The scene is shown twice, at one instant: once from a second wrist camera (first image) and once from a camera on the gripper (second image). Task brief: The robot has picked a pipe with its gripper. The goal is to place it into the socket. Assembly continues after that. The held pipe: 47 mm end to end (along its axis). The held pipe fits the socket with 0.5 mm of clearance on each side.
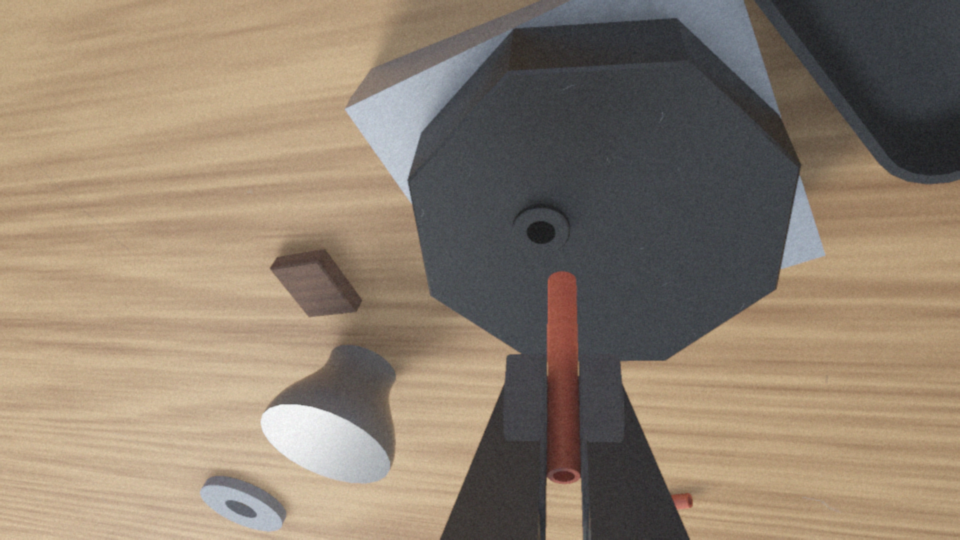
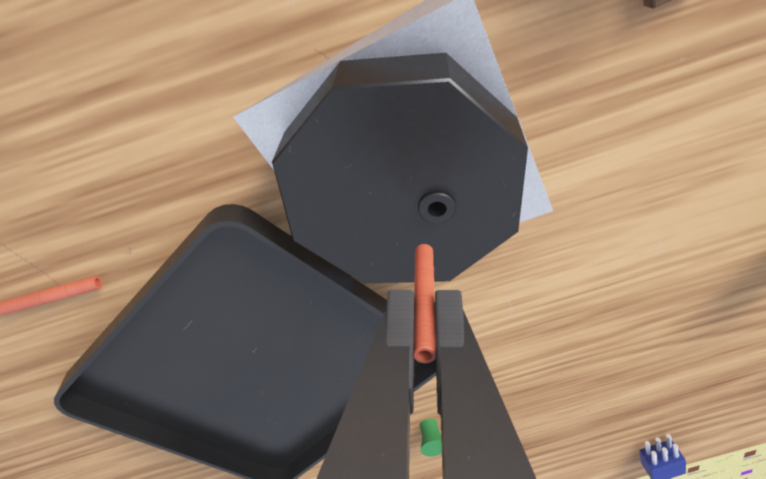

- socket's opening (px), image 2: (437, 209)
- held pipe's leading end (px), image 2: (424, 251)
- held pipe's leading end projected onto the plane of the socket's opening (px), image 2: (423, 214)
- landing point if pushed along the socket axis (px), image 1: (562, 224)
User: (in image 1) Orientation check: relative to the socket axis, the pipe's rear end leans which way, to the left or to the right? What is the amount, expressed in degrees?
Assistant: 1° right
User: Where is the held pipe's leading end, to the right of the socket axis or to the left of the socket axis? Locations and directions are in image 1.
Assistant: right
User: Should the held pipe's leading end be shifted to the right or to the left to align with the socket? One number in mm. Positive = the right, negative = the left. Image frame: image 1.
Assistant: -5.1
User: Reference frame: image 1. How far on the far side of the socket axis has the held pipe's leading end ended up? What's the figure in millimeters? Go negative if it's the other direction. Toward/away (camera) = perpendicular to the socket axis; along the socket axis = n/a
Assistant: -2.7
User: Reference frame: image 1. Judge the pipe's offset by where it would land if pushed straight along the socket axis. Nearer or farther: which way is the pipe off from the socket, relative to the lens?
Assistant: Nearer
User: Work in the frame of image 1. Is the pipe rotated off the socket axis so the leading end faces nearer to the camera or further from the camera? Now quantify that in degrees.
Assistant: 6° nearer
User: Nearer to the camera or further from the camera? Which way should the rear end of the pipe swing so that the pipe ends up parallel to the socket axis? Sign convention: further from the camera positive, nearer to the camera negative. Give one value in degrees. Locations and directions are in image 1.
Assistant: -6
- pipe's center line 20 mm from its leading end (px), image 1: (562, 354)
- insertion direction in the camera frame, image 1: [0.08, -0.65, 0.76]
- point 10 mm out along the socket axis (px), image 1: (539, 258)
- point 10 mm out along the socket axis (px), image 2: (438, 226)
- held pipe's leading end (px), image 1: (562, 281)
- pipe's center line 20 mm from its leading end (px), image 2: (424, 289)
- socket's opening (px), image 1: (541, 232)
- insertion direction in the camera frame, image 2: [0.06, -0.64, 0.76]
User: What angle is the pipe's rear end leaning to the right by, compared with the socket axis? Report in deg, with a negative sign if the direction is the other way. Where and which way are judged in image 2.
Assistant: 0
